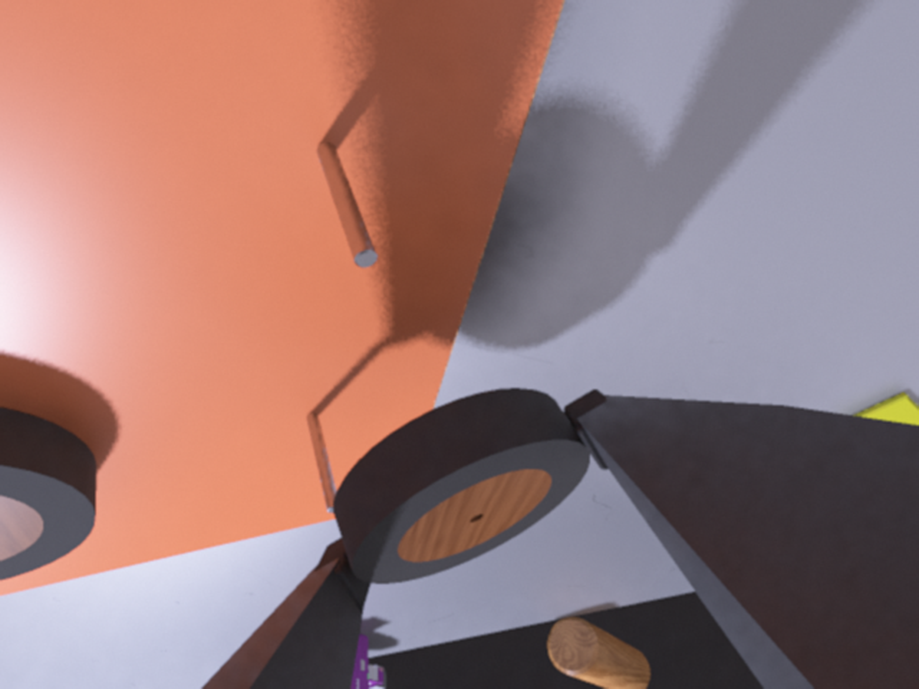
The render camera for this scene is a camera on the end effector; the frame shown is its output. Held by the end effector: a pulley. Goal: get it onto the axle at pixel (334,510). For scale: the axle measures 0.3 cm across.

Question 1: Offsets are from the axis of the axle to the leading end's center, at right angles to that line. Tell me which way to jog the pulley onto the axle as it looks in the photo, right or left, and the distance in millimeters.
Left, 26.9 millimeters
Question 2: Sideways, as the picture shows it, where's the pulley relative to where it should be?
Too far right
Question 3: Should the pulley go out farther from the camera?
Yes
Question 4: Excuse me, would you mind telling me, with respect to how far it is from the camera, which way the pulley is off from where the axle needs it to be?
Too near the camera
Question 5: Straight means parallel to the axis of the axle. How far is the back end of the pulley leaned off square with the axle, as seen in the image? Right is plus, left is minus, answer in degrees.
5.1°
